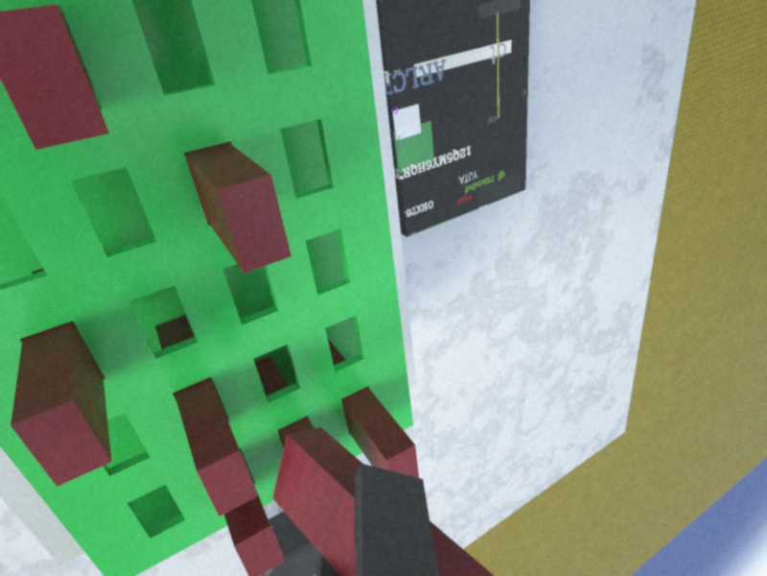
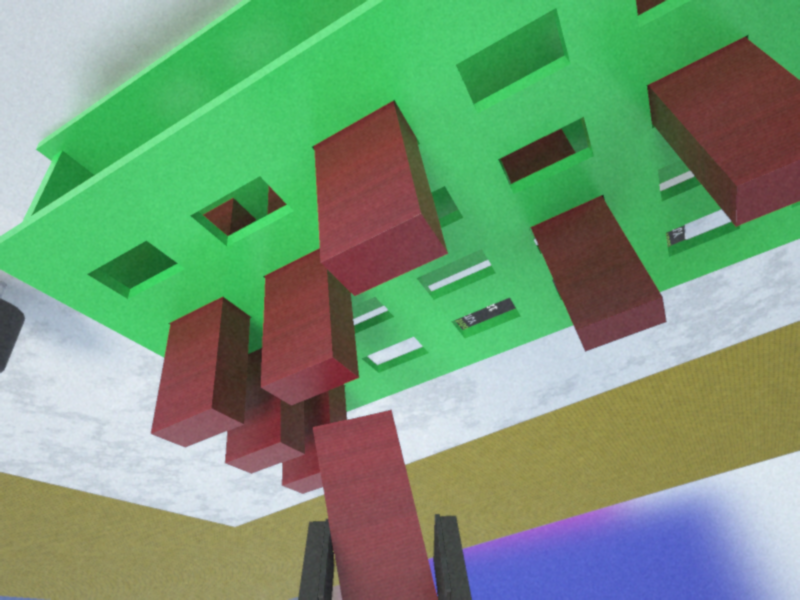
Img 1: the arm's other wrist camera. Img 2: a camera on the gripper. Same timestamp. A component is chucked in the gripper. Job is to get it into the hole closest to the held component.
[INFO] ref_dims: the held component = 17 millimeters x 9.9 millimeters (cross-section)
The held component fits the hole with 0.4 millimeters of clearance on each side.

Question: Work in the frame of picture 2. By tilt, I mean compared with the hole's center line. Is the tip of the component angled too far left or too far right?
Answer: Too far left
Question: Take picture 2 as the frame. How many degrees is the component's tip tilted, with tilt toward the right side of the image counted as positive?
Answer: -6°
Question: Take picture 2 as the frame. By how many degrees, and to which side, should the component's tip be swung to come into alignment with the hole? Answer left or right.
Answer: 6 degrees, right
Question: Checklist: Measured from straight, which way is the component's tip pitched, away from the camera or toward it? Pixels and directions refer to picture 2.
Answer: The tip is pitched 12° toward the camera.
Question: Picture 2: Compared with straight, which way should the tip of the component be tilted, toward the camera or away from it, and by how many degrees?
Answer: Away from the camera, 12°
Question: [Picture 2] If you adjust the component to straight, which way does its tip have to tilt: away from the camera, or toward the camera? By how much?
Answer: Away from the camera, 12 degrees
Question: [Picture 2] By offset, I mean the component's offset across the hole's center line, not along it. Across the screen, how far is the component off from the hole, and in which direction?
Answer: 3.3 mm to the left
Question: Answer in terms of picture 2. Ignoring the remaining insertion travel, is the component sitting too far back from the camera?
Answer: No.
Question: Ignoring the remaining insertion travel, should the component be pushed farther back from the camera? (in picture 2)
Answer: Yes.
